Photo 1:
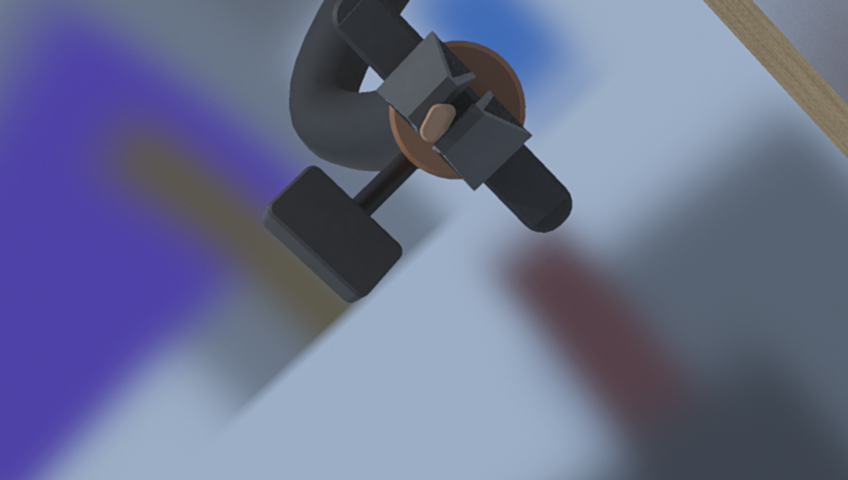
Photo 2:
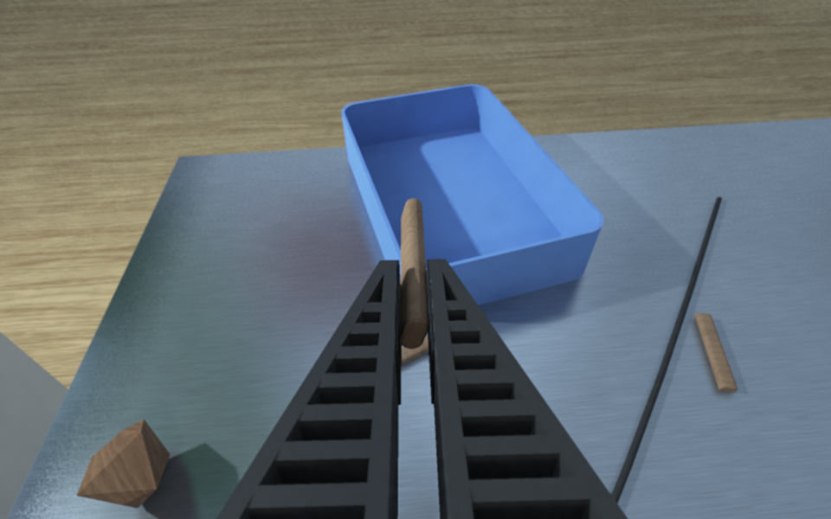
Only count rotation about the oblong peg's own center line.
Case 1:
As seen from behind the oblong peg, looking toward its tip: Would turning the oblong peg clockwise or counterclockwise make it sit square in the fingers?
Counterclockwise
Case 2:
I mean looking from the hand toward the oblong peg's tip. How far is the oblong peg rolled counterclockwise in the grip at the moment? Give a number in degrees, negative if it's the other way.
-17
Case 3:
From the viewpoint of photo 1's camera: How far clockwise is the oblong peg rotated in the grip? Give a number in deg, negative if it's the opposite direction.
-17
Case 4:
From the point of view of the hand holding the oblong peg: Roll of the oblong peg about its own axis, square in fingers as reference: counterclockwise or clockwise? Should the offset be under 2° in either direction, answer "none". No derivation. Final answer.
Clockwise
